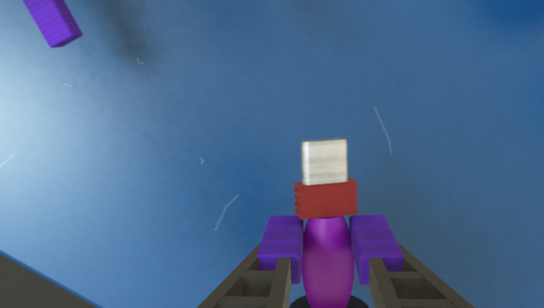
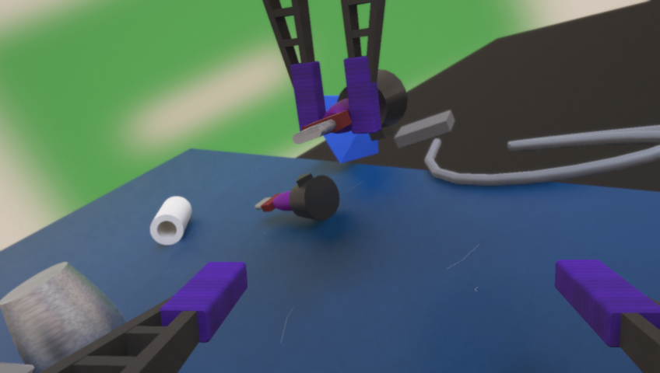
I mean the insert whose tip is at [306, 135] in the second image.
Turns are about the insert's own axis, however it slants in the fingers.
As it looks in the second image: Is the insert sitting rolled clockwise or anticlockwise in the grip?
Anticlockwise
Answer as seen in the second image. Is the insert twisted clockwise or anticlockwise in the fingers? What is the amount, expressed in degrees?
15° anticlockwise
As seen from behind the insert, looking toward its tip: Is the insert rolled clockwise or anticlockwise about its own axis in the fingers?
Clockwise
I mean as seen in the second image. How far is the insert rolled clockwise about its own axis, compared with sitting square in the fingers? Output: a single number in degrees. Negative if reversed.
-15
